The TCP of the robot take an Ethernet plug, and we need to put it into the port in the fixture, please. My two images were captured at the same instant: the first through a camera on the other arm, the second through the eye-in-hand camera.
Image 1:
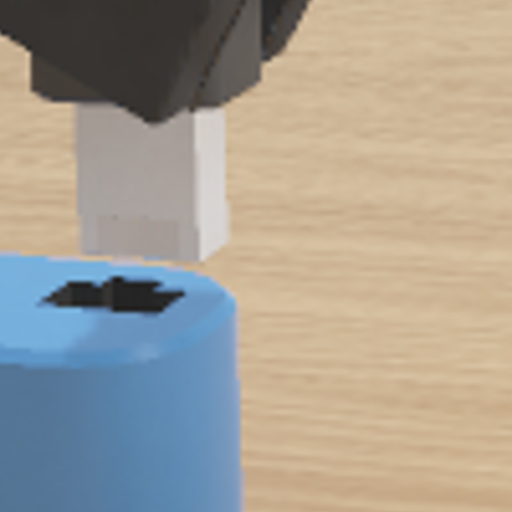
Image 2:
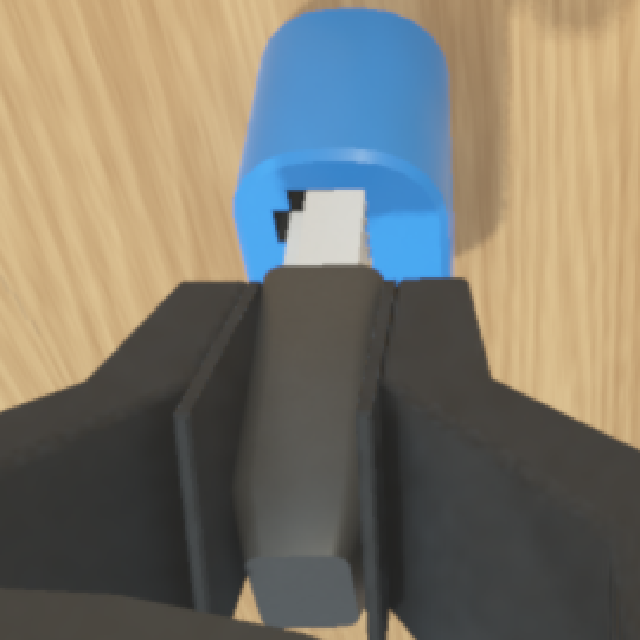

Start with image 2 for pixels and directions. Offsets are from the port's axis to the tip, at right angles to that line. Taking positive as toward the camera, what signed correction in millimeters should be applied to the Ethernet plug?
-6 mm
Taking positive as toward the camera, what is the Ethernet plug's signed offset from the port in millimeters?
+6 mm
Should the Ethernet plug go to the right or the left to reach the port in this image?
The left
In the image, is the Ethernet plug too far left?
No
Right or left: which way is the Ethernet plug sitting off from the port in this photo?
right
